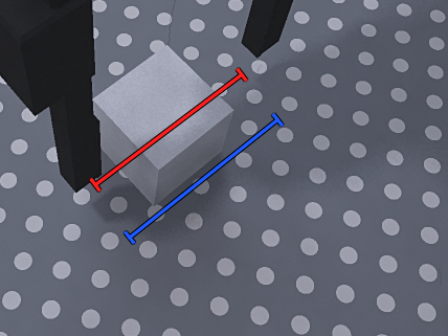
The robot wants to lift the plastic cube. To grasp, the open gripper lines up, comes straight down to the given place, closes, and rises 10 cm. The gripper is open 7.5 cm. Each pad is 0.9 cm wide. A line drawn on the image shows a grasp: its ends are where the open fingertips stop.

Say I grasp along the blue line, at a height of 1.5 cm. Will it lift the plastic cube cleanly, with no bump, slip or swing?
No
